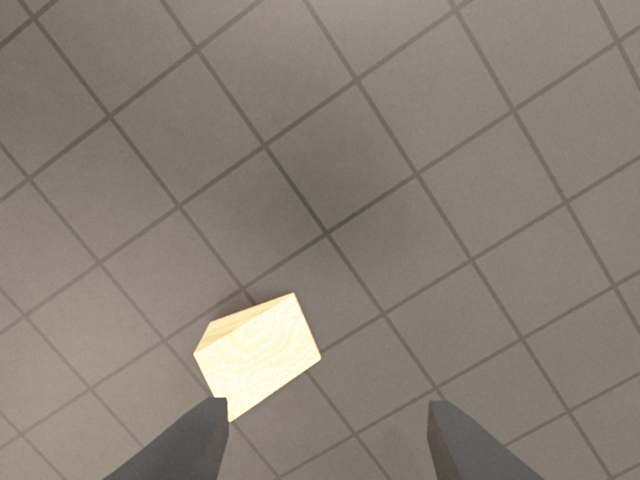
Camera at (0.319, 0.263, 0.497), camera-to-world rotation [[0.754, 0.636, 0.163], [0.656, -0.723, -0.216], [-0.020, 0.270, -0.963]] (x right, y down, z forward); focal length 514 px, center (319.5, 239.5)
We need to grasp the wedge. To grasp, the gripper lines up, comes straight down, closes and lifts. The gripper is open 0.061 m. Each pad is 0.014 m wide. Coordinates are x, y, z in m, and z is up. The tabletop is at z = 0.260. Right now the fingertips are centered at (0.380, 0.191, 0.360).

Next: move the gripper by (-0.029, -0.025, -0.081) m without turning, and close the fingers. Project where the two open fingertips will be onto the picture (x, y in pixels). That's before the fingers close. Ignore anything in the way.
(178, 309) and (310, 310)

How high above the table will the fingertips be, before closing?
0.019 m

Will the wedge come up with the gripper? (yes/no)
no

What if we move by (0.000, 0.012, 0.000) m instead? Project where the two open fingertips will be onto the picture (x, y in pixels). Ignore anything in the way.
(253, 388) and (456, 390)

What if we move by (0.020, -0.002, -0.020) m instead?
(279, 418) and (453, 421)

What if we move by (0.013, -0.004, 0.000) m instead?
(252, 447) and (448, 450)

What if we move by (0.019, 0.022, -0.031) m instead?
(322, 354) and (491, 357)

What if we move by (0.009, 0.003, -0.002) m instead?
(258, 420) and (455, 423)

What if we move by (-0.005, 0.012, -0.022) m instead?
(251, 343) and (430, 346)
